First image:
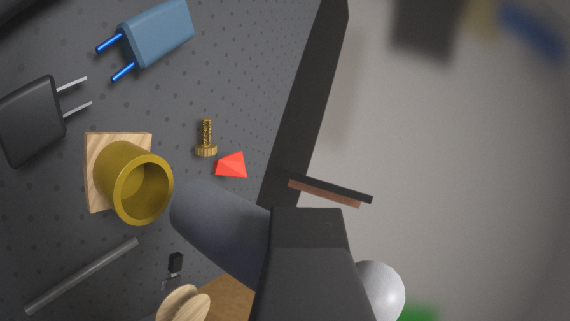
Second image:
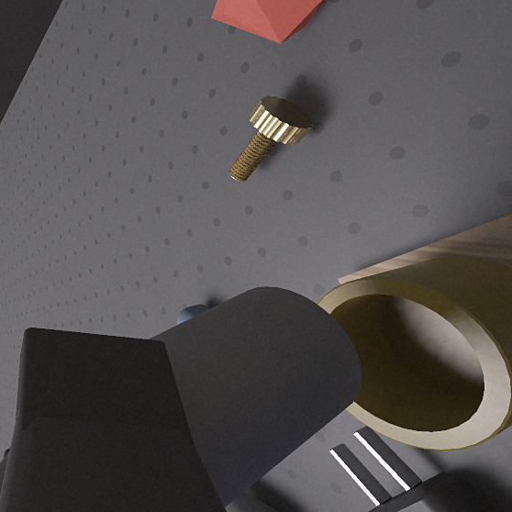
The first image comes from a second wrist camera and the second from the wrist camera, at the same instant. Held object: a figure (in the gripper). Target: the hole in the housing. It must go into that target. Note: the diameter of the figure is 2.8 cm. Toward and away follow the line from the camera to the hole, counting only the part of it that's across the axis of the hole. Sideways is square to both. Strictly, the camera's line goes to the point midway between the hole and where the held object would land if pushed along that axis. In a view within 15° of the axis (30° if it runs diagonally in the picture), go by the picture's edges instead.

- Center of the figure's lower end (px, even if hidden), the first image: [194, 207]
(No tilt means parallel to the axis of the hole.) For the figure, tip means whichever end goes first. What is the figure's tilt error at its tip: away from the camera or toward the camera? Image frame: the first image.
The tip is off by 7° away from the camera.
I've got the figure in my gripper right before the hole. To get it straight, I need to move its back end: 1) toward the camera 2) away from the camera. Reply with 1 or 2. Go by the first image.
2
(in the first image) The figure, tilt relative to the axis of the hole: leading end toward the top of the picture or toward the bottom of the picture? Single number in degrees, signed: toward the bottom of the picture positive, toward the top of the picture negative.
-5
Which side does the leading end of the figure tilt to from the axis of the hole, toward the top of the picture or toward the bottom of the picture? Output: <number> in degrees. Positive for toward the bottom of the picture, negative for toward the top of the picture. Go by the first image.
-5
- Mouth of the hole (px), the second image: [390, 360]
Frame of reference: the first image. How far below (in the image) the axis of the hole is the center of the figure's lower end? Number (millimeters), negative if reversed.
-6.3
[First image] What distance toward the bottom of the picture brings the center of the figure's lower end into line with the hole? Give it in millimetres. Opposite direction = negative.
6.3
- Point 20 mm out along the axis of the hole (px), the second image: [334, 383]
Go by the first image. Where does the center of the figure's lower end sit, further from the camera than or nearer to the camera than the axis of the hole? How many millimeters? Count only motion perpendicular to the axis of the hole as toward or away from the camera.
Further, 6.8 mm
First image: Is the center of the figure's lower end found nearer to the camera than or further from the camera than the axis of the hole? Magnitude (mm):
Further, 6.8 mm
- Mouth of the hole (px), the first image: [146, 192]
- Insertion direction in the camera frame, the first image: [-0.91, -0.27, 0.31]
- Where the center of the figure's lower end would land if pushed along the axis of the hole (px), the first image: [160, 186]
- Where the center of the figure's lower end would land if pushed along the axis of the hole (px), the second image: [363, 322]
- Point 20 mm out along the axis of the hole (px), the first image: [169, 208]
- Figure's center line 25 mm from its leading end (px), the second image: [204, 399]
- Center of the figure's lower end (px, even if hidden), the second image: [286, 348]
